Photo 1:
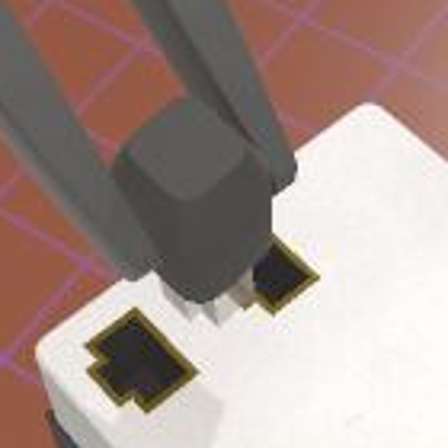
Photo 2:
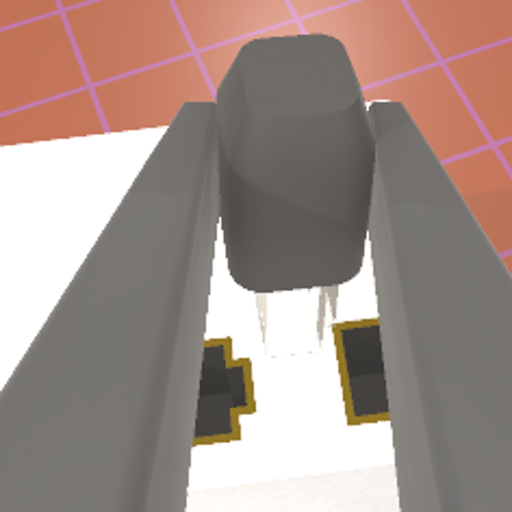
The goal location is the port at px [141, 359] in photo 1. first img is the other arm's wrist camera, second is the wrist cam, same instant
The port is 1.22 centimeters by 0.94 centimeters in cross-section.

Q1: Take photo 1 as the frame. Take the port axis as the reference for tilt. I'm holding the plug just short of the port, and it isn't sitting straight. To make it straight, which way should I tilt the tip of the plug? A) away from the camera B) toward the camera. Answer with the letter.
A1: B
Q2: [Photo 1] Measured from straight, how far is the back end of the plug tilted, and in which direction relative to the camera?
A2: 9°, toward the camera
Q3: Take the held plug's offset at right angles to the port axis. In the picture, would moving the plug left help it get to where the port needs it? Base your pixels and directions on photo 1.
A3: Yes
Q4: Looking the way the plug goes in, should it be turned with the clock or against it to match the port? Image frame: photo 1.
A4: With it
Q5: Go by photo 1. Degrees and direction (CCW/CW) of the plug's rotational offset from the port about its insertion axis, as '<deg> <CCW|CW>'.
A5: 2 CCW
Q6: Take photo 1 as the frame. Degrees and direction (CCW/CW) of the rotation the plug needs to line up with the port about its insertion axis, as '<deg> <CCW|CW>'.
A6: 2 CW
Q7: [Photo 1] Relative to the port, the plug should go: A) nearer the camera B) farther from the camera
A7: A
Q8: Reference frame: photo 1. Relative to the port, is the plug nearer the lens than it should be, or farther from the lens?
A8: Farther
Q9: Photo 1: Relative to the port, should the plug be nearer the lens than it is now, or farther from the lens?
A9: Nearer
